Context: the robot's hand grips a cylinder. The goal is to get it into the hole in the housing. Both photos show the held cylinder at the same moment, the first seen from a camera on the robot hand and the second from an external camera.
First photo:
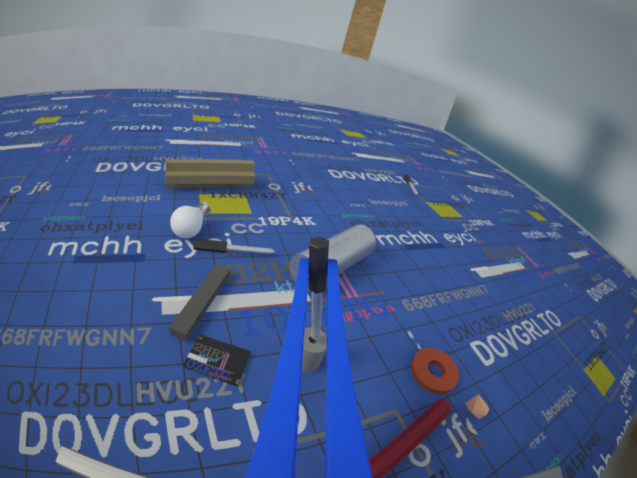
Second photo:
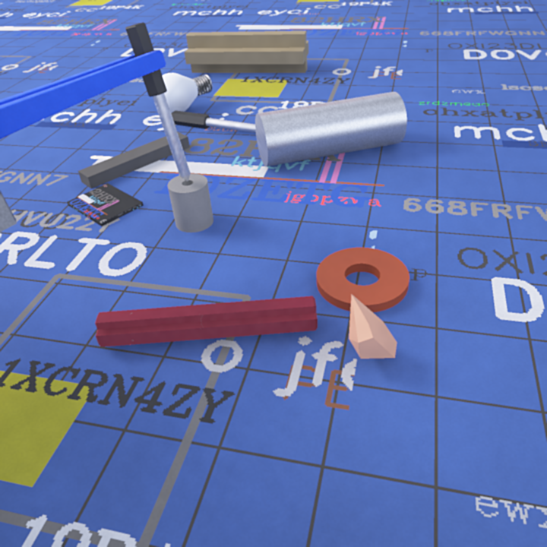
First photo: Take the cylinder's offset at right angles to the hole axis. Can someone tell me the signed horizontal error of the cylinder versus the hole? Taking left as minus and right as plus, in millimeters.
+1 mm
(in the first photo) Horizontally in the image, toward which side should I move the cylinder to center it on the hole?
The left.
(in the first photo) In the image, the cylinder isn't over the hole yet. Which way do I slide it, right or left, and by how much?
Left, 1 mm
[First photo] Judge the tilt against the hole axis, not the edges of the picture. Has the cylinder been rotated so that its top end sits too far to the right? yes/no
no
